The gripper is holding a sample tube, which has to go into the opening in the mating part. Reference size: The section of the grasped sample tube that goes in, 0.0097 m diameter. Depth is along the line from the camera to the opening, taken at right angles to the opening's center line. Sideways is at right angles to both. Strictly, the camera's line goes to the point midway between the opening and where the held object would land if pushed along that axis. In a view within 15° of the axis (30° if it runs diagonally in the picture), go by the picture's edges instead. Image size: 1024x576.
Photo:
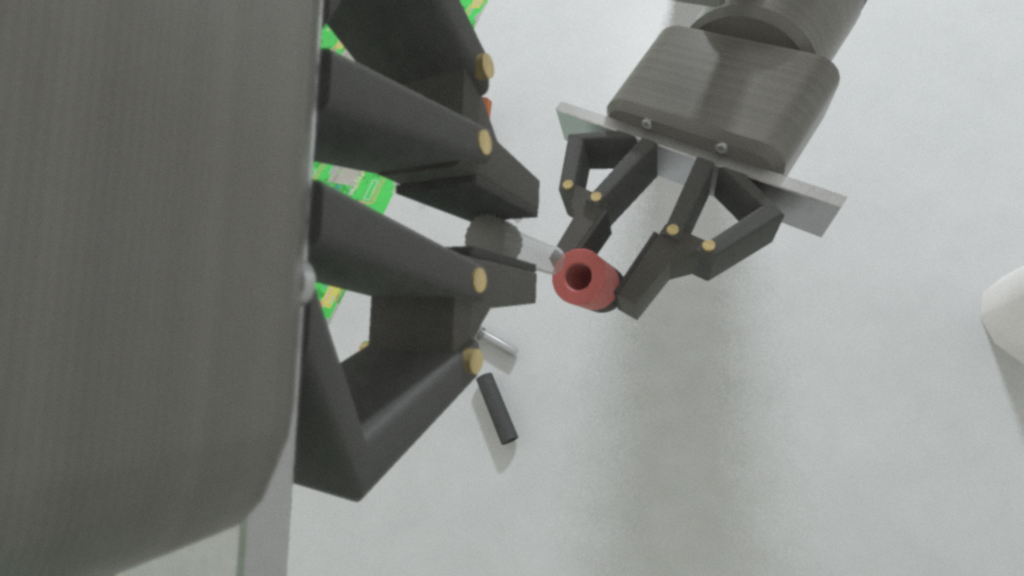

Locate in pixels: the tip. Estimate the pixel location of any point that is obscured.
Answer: (552, 260)
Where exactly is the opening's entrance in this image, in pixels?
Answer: (578, 276)
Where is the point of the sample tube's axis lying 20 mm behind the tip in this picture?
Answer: (528, 252)
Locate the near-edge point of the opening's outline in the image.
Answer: (589, 282)
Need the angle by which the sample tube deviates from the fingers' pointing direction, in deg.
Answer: 0
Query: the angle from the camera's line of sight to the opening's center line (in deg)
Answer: 20
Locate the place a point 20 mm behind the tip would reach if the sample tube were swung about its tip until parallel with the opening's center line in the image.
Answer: (529, 248)
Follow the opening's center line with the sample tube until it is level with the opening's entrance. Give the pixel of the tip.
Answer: (573, 271)
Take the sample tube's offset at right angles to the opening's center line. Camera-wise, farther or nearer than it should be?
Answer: Farther
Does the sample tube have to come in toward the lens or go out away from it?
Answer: in
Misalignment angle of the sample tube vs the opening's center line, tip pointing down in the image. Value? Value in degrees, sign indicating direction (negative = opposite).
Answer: -4
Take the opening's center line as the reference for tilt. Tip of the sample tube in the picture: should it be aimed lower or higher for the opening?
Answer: lower
